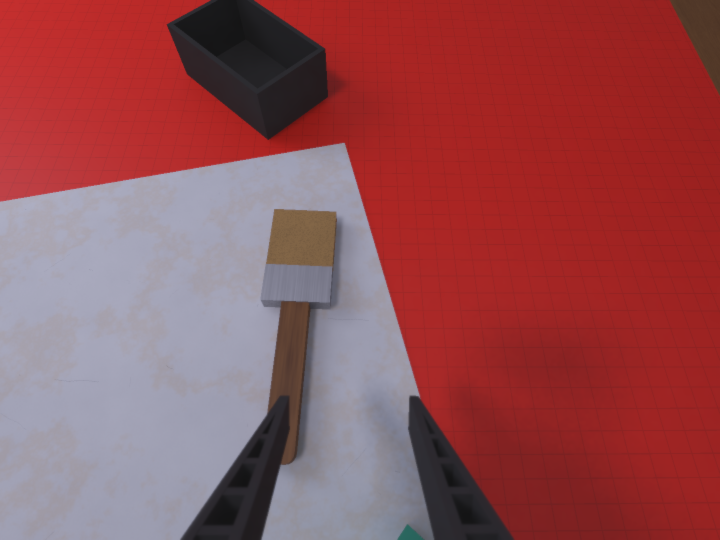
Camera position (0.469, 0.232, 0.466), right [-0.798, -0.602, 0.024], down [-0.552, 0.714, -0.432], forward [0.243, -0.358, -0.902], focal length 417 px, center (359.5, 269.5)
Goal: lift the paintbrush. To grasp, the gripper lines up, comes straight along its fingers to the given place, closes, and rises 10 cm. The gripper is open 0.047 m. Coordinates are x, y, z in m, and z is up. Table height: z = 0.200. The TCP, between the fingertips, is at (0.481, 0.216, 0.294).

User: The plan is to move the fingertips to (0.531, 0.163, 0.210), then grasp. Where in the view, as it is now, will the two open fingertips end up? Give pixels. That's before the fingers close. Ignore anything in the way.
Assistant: (301, 311) and (374, 312)

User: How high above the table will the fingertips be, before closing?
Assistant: 0.010 m

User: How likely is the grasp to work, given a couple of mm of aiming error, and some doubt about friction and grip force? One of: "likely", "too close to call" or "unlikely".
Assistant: unlikely
